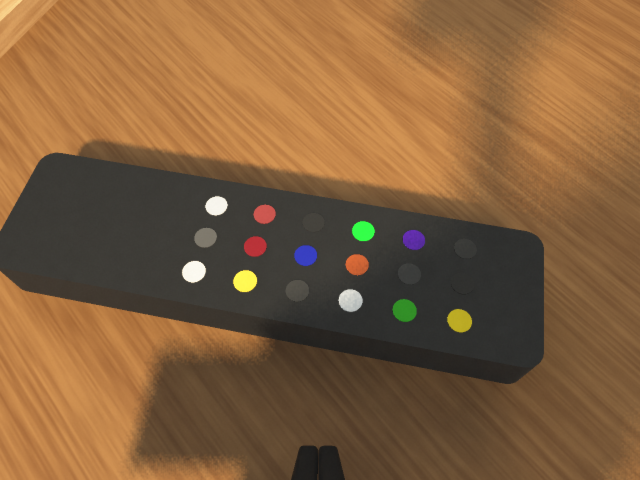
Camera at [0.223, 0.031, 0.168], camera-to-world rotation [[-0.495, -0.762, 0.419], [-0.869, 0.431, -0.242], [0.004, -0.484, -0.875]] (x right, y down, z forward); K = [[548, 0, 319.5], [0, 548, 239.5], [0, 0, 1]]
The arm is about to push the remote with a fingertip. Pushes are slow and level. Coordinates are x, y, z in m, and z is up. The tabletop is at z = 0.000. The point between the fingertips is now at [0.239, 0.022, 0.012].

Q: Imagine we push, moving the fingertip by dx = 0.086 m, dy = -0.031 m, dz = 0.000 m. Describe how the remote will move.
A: It slides, and turns counterclockwise by about 25° (seen from above).
